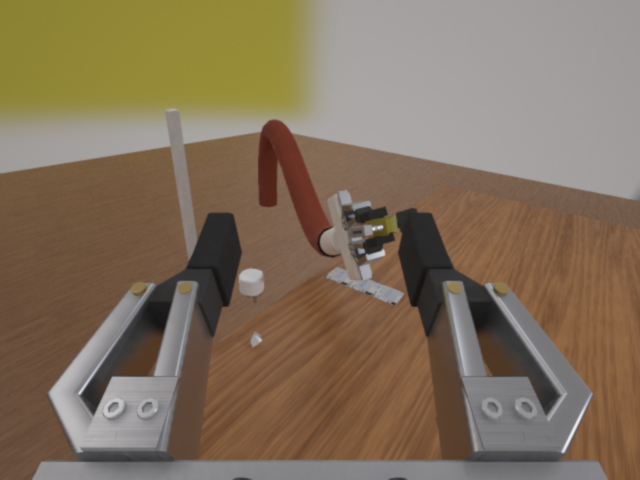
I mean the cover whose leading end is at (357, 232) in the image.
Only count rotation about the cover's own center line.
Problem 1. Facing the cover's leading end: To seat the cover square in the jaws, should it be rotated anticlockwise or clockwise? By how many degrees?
7° anticlockwise
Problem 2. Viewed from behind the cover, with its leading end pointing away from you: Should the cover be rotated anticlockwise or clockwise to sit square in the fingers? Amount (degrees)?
7° clockwise
